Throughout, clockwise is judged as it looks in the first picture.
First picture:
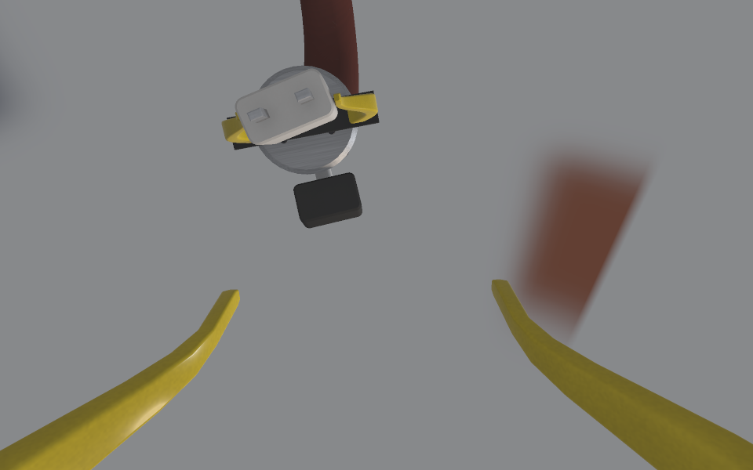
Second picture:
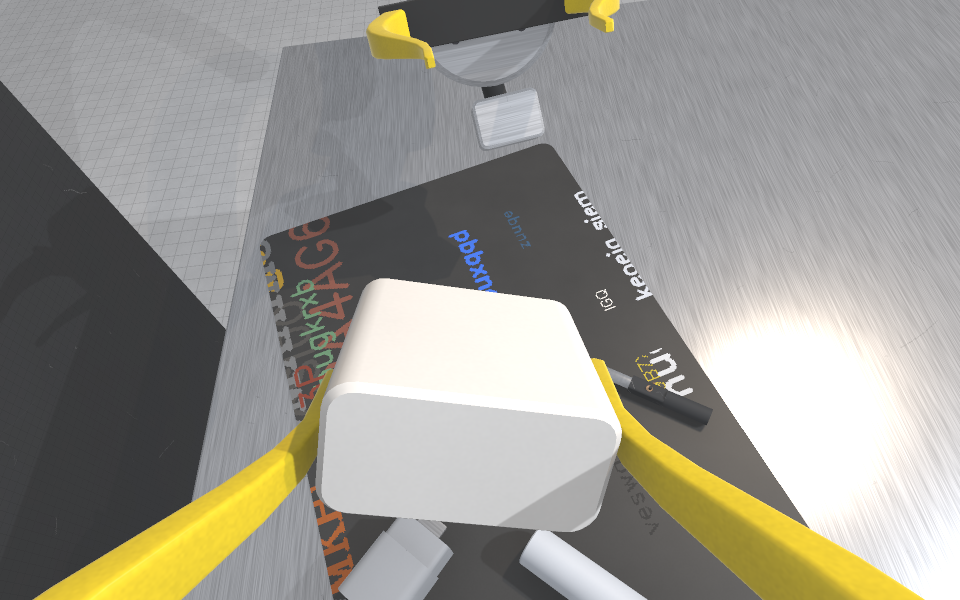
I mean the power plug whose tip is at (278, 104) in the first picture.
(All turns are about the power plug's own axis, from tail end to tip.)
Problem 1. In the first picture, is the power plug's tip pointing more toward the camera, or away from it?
Toward
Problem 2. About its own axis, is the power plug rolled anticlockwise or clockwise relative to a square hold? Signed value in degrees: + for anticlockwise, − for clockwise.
11.3
